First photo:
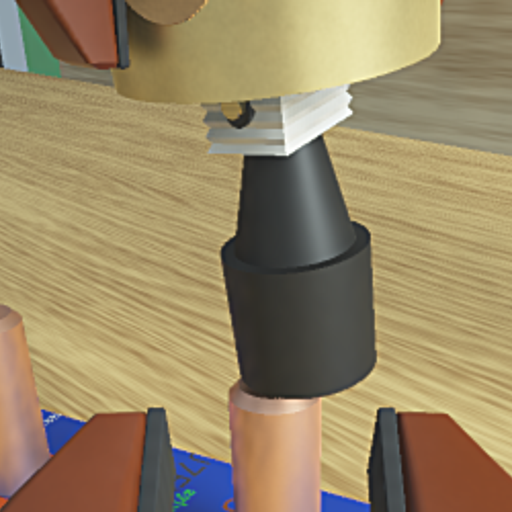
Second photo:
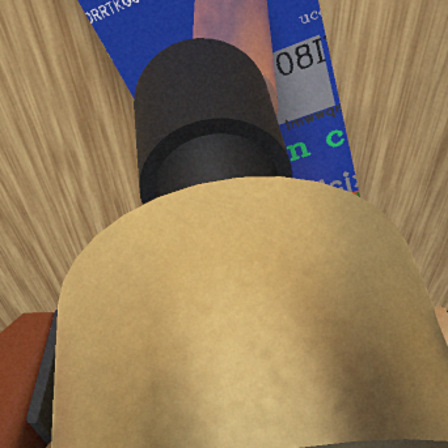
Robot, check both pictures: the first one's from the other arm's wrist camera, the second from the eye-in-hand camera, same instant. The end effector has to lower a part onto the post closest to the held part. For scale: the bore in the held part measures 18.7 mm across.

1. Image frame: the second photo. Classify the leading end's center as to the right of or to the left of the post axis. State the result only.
Left
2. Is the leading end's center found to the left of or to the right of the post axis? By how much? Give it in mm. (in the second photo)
Left, 5.9 mm
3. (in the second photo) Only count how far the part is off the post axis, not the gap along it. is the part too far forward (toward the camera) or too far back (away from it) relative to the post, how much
too far forward, 2.2 mm
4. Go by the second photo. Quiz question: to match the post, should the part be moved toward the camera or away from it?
Away from it
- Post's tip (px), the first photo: (274, 382)
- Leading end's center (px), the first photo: (307, 364)
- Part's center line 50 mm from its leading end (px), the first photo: (274, 56)
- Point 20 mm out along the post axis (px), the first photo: (272, 273)
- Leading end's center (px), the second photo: (202, 109)
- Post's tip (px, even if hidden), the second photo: (234, 114)
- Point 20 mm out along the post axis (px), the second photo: (236, 182)
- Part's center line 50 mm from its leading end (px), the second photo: (242, 325)
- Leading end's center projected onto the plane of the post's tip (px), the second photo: (203, 102)
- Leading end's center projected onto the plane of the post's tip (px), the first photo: (307, 377)
